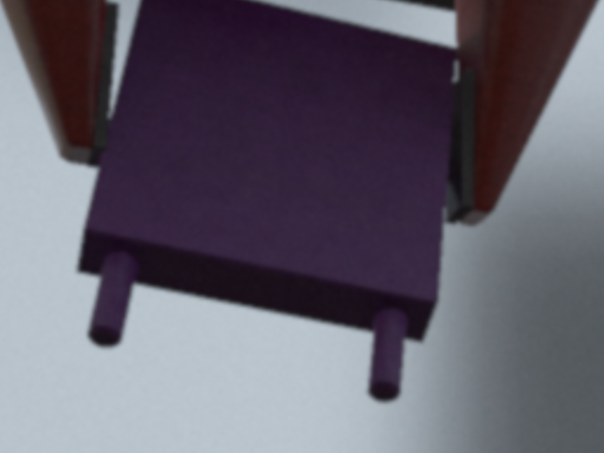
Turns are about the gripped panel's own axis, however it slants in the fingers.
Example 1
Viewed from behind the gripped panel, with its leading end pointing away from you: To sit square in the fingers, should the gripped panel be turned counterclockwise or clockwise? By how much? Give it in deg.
counterclockwise, 4 degrees
